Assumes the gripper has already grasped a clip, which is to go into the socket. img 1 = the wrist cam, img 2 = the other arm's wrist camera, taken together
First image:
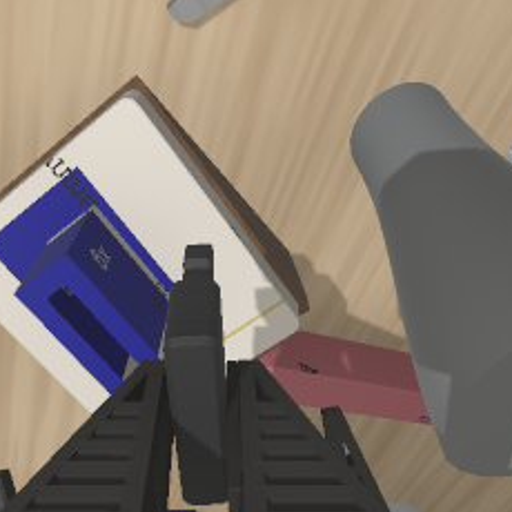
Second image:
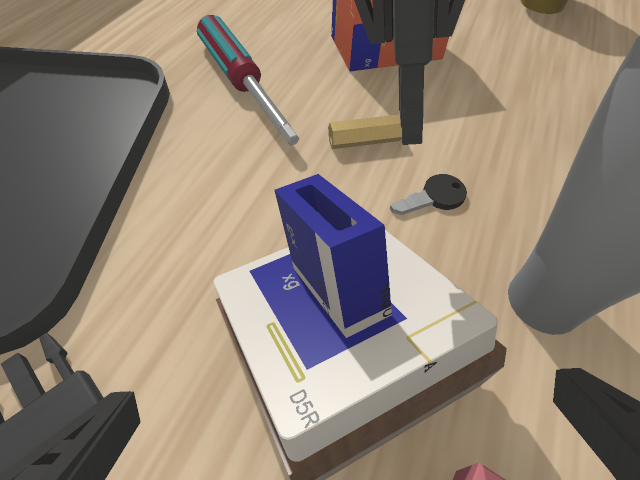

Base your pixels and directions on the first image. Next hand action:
Tilt the clip's back end 3° to the left and 2° toward the viewer, pivoting on its leading end. Turn it 33° anticlockwise, as seen from its back end. Shift the clip 19.0 mm to the left and 22.8 mm away from the viewer. Then guide it straight in.
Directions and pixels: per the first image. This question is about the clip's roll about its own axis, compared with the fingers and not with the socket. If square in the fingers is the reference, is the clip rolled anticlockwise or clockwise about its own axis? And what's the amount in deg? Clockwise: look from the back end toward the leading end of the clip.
Anticlockwise, 4°
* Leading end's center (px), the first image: [204, 306]
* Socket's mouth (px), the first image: [100, 340]
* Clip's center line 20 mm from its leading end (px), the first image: [202, 362]
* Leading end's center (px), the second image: [409, 124]
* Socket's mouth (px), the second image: [323, 205]
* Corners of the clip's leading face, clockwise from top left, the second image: [398, 107], [415, 106], [422, 143], [402, 145]
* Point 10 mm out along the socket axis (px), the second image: [317, 174]
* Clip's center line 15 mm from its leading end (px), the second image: [410, 69]
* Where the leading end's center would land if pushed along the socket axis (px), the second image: [411, 174]
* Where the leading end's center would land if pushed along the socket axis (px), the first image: [208, 274]
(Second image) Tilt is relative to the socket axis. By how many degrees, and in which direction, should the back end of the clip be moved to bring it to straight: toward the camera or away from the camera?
3°, away from the camera
